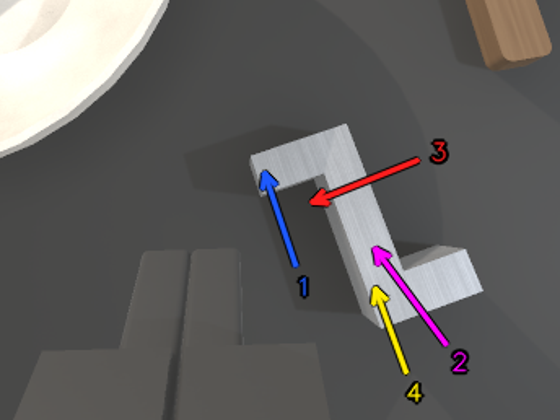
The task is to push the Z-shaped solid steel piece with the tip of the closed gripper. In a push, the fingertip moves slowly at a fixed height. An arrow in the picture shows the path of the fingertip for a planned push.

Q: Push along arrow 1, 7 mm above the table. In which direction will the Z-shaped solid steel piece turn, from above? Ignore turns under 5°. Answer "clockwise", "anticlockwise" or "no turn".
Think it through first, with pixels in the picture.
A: The push goes from (295, 265) to (264, 173).
In the picture, it goes mostly up.
The center of mass is at (354, 220).
The push's line passes left of the center of mass.
Pushing up, left of the center of mass, turns it clockwise.
Answer: clockwise
